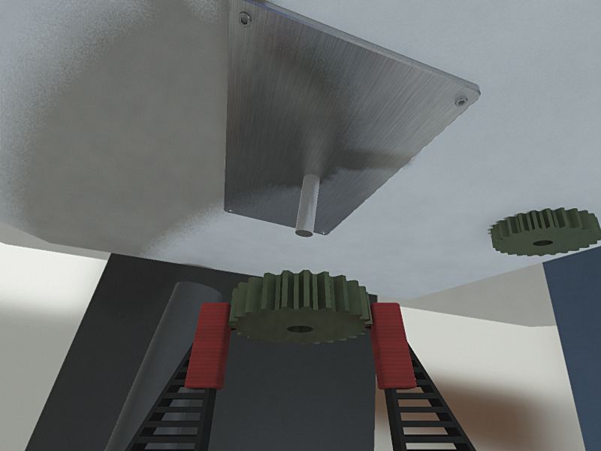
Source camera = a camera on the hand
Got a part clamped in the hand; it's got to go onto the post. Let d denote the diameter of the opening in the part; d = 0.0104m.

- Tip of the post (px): [303, 233]
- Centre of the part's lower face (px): [300, 298]
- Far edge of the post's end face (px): [303, 236]
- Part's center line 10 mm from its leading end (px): [300, 323]
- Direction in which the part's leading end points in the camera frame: [0.00, -0.82, 0.57]
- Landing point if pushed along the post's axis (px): [311, 214]
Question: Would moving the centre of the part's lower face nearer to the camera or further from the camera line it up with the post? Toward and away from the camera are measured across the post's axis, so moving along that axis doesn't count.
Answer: Further
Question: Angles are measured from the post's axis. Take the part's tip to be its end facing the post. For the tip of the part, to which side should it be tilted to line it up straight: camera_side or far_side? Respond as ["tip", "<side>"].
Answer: ["tip", "camera_side"]
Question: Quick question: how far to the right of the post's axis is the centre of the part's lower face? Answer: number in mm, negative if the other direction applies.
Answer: 2.4
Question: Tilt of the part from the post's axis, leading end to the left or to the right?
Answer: Left
